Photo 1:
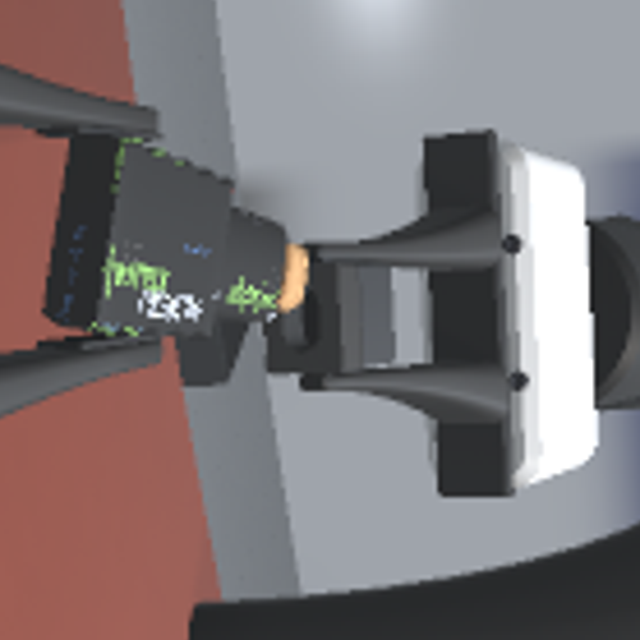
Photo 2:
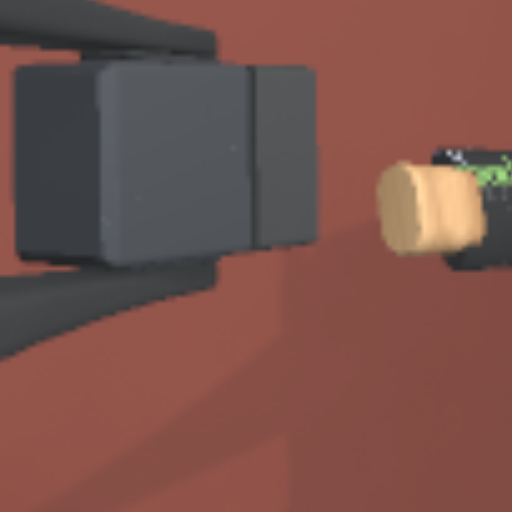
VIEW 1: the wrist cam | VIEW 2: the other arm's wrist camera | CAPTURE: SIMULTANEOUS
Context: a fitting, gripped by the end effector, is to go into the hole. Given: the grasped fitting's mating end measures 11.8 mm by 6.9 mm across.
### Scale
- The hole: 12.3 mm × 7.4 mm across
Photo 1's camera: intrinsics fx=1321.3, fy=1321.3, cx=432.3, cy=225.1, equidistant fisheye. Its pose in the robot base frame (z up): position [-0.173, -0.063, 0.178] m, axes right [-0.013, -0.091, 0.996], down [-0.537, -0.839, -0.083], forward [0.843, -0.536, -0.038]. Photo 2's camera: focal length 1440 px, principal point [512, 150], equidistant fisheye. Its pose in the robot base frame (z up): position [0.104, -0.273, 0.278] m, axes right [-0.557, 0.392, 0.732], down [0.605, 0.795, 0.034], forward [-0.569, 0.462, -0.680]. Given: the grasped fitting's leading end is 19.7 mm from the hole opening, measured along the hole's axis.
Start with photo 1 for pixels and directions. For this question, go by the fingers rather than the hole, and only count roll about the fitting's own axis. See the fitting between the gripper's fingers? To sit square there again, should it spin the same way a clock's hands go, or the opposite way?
It should spin the opposite way to a clock's hands, by 8°.
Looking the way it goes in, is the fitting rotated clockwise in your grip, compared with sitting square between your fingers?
Yes
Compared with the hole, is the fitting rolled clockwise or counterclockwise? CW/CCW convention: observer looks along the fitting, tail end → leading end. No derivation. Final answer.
Clockwise
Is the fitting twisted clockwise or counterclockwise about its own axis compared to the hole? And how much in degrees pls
11° clockwise
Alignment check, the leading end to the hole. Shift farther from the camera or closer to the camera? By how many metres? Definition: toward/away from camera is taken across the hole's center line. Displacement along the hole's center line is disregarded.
0.006 m farther
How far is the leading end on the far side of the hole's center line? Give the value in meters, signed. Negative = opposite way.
-0.006
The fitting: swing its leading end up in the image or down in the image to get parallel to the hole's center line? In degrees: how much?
3° up
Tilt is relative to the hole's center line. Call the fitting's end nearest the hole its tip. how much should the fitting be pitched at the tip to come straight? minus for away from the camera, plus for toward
+7°
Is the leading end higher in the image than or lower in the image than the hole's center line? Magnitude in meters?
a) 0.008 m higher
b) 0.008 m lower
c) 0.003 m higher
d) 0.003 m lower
a
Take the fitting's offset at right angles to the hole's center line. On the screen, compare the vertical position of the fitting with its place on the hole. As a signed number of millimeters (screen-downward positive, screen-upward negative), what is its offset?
-8 mm
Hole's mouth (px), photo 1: [301, 318]
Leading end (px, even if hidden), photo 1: [287, 276]
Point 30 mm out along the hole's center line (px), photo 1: [233, 323]
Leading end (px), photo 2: [398, 209]
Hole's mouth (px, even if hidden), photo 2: [264, 155]
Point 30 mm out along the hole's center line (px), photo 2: [404, 149]
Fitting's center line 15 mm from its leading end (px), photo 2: [471, 209]
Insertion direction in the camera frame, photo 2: [-0.49, 0.03, -0.87]
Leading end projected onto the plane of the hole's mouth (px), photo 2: [304, 220]
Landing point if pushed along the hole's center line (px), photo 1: [327, 277]
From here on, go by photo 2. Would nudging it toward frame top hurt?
No
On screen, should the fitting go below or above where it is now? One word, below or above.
above
